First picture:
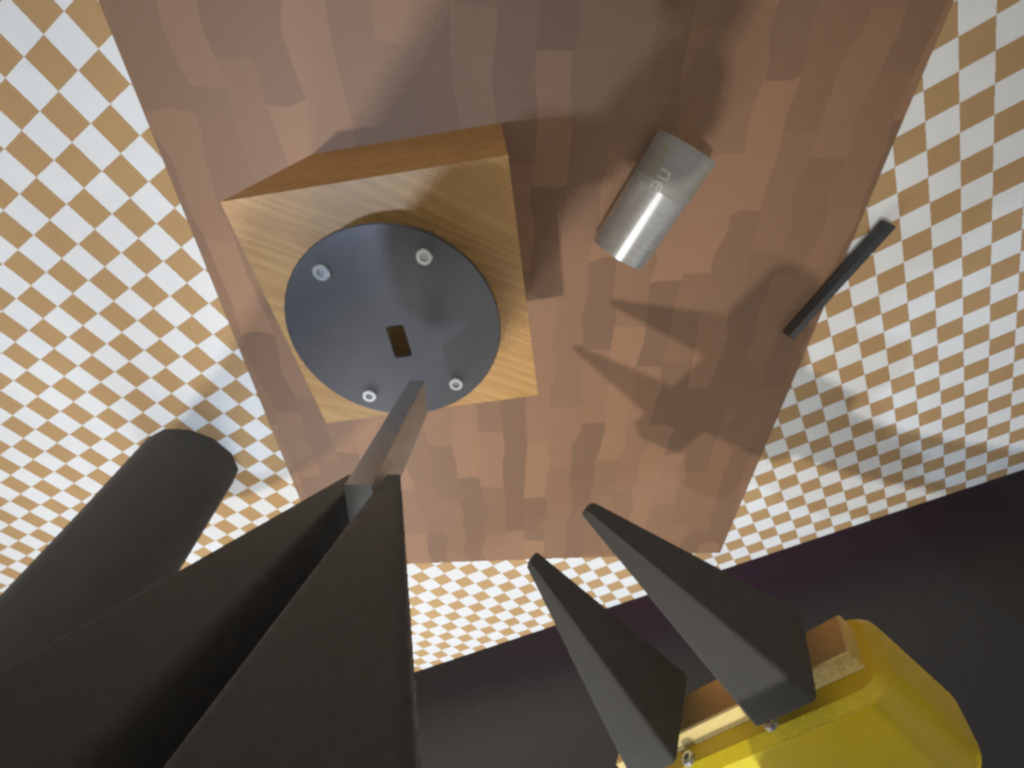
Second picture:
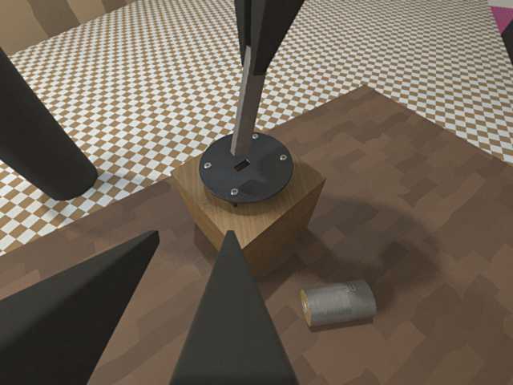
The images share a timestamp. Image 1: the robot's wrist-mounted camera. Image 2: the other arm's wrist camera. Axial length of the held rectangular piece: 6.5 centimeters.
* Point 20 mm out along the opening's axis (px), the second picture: (240, 148)
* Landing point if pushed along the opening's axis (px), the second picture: (242, 176)
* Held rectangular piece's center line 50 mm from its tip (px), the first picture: (380, 473)
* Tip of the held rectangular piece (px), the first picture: (418, 397)
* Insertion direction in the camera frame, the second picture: [0.01, 0.59, 0.81]
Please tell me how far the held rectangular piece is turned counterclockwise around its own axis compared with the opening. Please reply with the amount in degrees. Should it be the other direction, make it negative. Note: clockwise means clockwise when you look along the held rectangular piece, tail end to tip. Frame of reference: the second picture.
-8
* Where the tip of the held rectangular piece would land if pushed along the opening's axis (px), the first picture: (427, 355)
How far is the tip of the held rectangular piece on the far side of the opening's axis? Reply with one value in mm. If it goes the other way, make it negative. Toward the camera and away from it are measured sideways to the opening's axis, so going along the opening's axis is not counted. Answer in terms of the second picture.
-12
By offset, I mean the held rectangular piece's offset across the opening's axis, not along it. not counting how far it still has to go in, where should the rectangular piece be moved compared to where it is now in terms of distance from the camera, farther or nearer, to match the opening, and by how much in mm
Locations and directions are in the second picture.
farther, 12 mm
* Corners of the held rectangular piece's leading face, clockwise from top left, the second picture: (230, 151), (245, 148), (249, 152), (234, 156)
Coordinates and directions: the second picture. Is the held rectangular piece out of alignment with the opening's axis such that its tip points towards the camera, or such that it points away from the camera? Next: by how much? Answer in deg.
Towards, 9 degrees
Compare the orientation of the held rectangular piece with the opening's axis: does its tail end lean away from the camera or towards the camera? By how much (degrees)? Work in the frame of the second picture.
Away, 9 degrees
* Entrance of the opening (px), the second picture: (242, 165)
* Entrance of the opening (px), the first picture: (399, 341)
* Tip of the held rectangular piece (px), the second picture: (239, 152)
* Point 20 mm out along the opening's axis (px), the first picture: (389, 370)
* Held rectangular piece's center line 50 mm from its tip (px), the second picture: (253, 78)
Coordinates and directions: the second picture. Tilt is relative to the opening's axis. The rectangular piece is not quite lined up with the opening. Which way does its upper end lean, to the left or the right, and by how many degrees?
To the right, 13°
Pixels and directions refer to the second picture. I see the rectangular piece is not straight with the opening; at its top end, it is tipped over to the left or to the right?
It is tipped to the right.
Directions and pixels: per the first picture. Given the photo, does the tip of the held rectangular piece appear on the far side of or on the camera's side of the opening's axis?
Far side
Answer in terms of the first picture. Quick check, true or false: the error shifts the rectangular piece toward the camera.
False
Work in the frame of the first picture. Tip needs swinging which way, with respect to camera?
Toward the camera.
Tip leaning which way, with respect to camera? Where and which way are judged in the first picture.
Away from the camera.
